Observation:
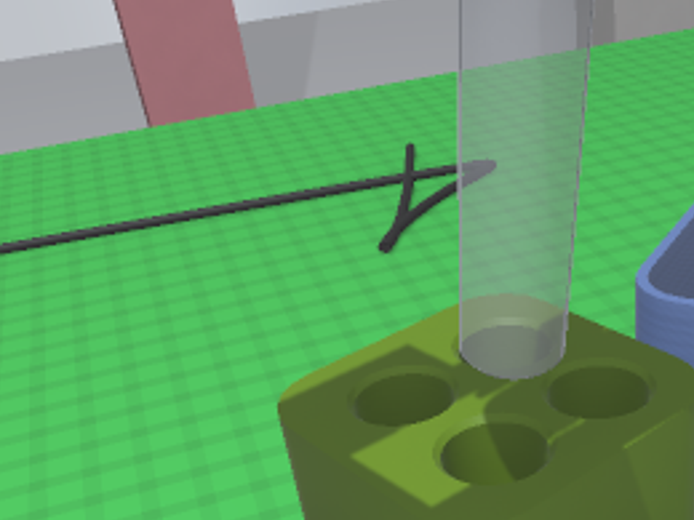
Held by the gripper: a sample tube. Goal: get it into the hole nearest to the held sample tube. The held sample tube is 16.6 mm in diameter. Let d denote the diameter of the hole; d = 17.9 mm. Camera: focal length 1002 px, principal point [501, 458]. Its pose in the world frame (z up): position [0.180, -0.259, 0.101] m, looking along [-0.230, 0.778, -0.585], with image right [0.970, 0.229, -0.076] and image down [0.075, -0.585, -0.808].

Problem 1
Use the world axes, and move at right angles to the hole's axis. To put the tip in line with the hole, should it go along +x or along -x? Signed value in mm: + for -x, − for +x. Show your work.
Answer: Move right ≈ -4.1 mm, along [0.96, 0.28, 0.00]
Move farther from the camera ≈ -4.7 mm, along [-0.28, 0.96, 0.00]
x: -4.1 × 0.96 + -4.7 × -0.28 = -2.6 mm
Final answer: 2.6

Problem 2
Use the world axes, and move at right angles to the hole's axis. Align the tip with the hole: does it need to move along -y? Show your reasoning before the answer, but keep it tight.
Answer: Move right ≈ -4.1 mm, along [0.96, 0.28, 0.00]
Move farther from the camera ≈ -4.7 mm, along [-0.28, 0.96, 0.00]
y: -4.1 × 0.28 + -4.7 × 0.96 = -5.7 mm
Final answer: Yes

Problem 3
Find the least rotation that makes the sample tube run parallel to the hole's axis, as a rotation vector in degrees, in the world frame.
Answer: [-5, -7, 0]

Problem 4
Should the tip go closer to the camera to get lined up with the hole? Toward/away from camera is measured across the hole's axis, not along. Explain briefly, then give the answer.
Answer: Tip at [511, 350], hole at [494, 447]
Gap along the axis ≈ 14.9 mm
Pushed straight in, it lands at [518, 428]
Its miss has a component of 16.4 px farther from the camera
Scale that way ≈ 3.46 px/mm
Offset = 16.4 / 3.46 = 4.7 mm
Final answer: Yes

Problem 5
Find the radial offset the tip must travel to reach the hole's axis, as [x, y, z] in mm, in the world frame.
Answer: [-2.7, -5.7, 0.0]

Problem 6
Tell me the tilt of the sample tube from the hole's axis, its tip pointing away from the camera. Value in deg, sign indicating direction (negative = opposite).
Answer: 7

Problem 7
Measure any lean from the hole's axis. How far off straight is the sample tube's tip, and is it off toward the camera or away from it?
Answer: 7°, away from the camera
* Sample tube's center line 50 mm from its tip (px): [525, 22]
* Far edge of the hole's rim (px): [492, 416]
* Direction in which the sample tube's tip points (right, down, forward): [-0.03, 0.74, 0.67]
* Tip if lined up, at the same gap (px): [486, 368]
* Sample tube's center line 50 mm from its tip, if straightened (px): [484, 10]
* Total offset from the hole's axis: 6.3 mm
